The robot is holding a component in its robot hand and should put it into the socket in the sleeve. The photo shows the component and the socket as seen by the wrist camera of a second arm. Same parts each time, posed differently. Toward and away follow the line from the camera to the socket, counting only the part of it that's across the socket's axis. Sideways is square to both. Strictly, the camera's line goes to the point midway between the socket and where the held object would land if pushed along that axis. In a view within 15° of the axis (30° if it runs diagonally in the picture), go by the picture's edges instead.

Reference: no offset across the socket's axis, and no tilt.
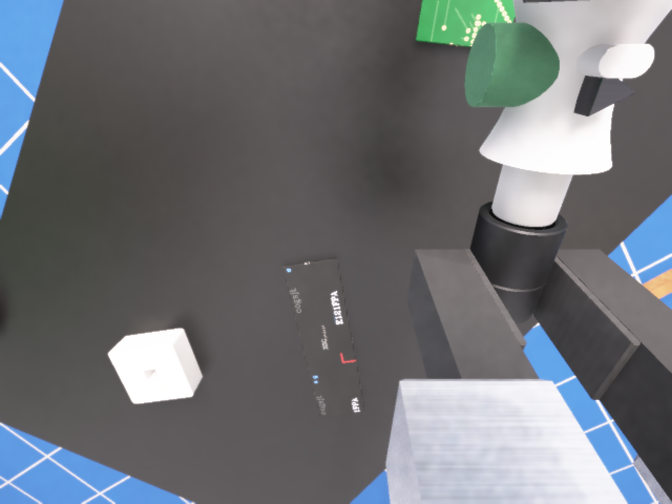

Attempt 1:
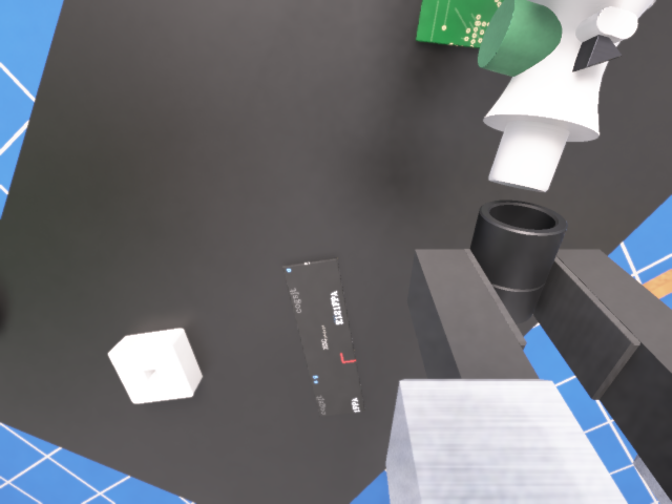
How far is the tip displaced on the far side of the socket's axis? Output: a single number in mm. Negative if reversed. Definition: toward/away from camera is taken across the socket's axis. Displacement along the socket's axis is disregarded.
7.6

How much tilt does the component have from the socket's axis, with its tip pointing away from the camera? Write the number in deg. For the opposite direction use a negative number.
-22

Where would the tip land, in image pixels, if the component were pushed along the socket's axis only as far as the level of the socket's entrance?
[511, 201]

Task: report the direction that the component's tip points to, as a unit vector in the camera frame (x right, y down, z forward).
[-0.23, 0.94, 0.24]

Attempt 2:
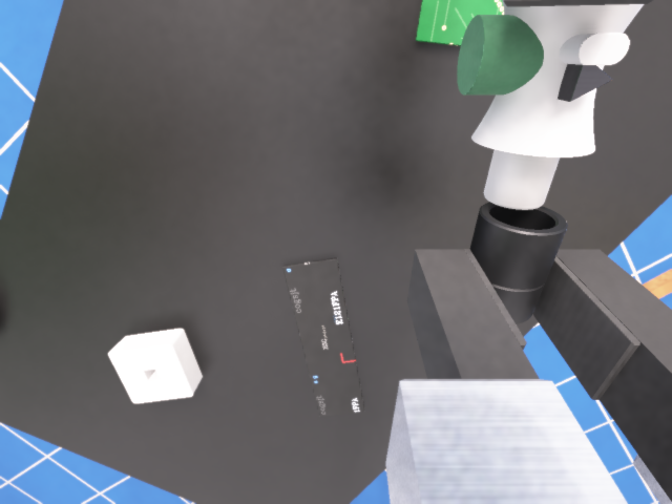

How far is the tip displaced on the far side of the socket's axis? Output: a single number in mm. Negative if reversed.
4.9

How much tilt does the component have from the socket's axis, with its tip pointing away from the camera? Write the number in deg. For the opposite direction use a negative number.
0

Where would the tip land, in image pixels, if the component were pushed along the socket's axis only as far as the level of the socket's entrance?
[510, 205]

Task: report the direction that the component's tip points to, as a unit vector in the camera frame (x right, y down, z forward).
[0.00, 0.85, 0.52]

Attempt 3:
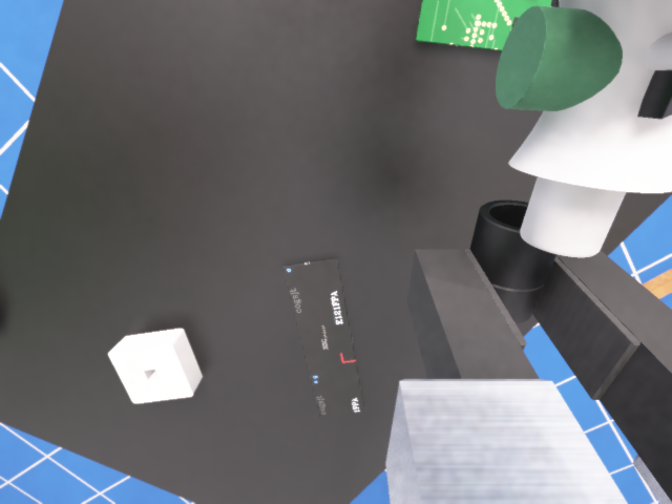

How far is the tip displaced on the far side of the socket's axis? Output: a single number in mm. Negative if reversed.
-12.2

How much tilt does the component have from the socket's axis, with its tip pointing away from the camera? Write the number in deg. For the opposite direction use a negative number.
-6

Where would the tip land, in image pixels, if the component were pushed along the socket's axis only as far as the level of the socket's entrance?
[555, 245]

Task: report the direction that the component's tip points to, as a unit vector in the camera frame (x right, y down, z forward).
[-0.05, 0.89, 0.45]
